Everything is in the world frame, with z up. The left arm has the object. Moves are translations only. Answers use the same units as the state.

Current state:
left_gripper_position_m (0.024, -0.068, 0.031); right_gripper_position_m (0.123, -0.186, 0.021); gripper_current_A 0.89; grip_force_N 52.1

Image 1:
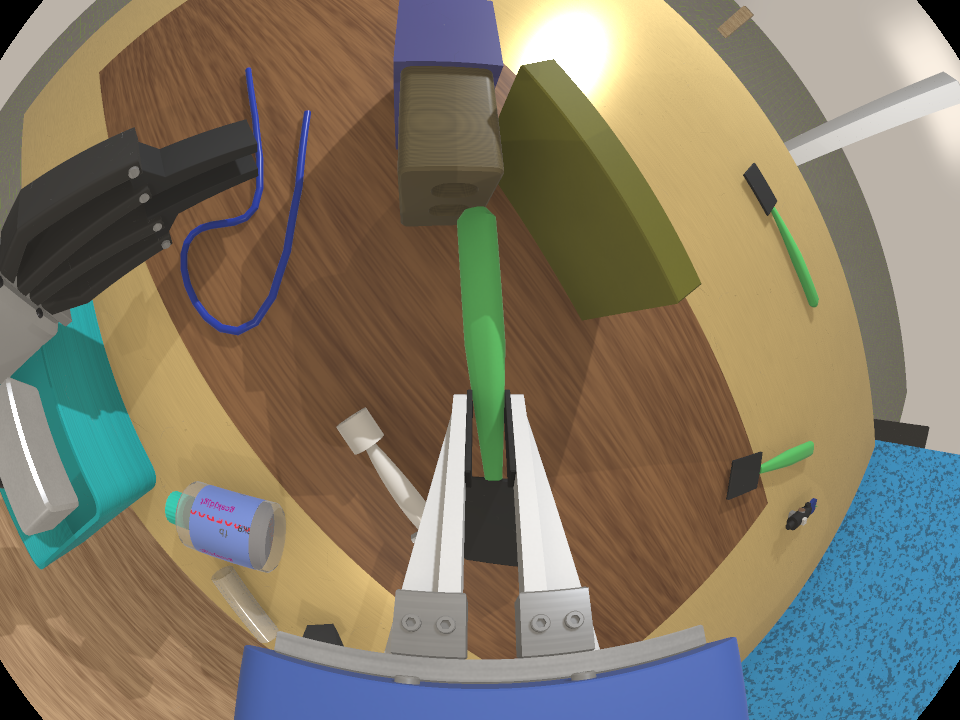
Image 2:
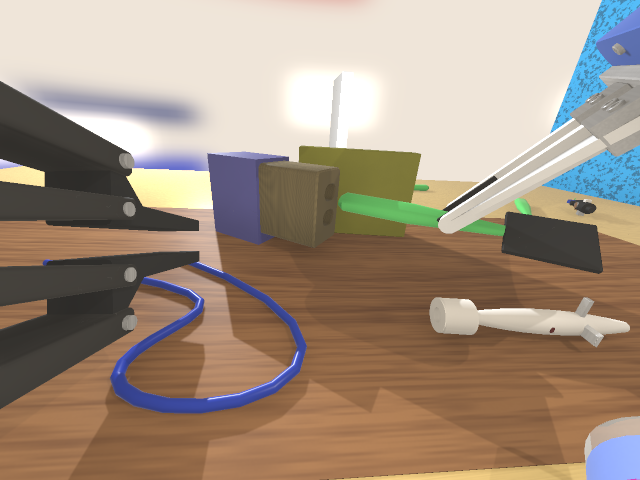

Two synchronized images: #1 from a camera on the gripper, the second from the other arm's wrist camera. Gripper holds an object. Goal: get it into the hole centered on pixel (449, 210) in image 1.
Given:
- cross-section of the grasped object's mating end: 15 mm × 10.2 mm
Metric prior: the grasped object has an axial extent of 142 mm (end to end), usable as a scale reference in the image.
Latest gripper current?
0.89 A
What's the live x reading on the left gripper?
0.024
